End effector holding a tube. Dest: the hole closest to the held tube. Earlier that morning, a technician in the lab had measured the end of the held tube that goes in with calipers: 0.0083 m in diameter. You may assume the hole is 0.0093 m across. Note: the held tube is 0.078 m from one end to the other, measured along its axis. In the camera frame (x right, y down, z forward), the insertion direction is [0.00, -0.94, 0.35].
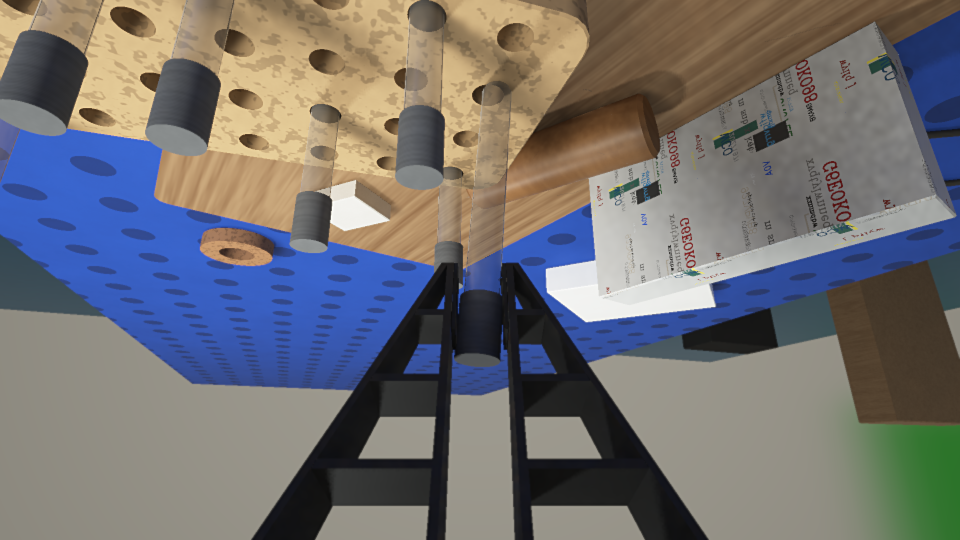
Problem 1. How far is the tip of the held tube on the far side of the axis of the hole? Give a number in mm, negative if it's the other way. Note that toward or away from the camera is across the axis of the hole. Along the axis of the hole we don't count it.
-3
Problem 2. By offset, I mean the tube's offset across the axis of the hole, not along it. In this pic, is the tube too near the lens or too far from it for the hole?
Too near
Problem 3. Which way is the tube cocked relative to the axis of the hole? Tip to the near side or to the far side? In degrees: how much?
7 degrees to the far side
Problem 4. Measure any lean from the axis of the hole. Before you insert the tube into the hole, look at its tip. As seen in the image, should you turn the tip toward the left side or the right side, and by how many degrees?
The left side, 4 degrees
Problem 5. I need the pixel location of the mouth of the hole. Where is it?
[487, 95]
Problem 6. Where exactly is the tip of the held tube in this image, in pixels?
[497, 91]
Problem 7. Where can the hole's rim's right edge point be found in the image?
[503, 95]
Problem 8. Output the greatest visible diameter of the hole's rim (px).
32
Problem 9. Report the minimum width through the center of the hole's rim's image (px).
21
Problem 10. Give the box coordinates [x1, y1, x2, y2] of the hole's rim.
[471, 84, 503, 105]
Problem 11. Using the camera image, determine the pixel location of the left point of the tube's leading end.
[484, 90]
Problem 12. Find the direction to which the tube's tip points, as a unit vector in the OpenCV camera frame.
[0.07, -0.89, 0.45]
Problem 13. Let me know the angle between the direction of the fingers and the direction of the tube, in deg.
18
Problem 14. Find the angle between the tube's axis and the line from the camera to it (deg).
44
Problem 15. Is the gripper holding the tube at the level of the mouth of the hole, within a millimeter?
yes
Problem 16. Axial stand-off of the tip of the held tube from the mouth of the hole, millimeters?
1 mm
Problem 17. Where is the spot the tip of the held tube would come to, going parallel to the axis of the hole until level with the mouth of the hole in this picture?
[497, 89]
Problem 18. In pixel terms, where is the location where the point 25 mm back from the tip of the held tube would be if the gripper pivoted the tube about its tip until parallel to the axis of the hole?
[498, 167]
